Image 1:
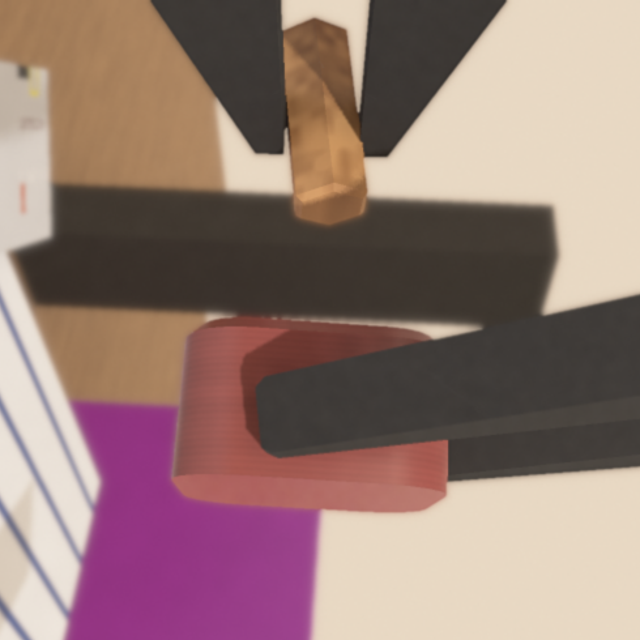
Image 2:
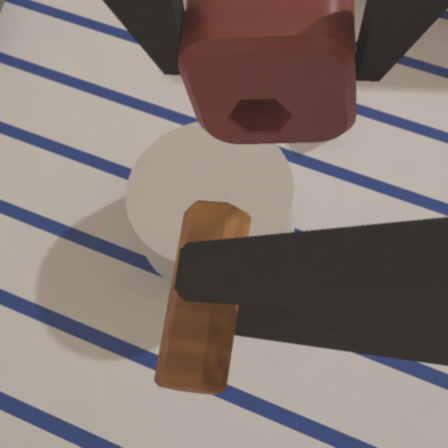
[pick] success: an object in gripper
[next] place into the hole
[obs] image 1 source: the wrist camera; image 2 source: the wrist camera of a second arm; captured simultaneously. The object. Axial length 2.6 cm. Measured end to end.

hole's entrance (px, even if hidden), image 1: [277, 355]
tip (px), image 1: [331, 209]
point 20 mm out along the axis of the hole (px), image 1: [289, 195]
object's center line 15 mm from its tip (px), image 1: [320, 108]
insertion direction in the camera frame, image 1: [-0.05, 0.96, -0.28]
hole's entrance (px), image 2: [260, 117]
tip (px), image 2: [218, 210]
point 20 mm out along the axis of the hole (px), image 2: [254, 222]
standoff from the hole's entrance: 20.6 mm
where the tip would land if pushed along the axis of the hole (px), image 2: [228, 99]
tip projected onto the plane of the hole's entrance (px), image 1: [322, 368]
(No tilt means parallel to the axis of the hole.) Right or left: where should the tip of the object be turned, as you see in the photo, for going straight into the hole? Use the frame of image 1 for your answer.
left
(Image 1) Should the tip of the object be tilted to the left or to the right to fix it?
The tip should be tilted to the left.
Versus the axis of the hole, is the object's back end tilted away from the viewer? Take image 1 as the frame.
yes
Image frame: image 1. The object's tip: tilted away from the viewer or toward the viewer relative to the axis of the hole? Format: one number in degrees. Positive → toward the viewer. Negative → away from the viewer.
6
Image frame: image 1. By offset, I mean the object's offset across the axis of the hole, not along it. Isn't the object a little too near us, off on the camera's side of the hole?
No
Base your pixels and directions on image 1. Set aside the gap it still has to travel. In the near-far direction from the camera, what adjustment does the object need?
Move it nearer the camera.
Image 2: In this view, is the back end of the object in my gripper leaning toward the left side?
Yes
